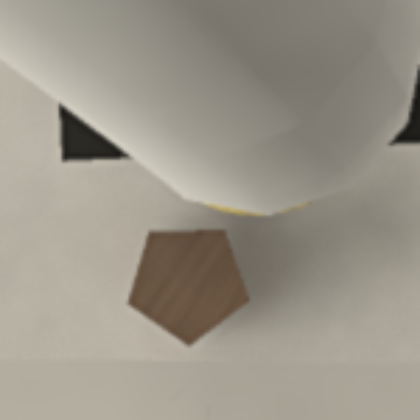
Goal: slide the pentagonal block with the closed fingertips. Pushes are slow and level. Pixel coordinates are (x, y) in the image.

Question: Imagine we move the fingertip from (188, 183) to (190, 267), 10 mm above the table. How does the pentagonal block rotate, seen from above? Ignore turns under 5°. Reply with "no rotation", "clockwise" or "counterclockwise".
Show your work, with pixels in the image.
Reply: In the image, it goes mostly down.
The center of mass is at (189, 282).
The push's line passes through the center of mass.
Pushing down, through the center of mass, slides it with almost no turn.
Answer: no rotation
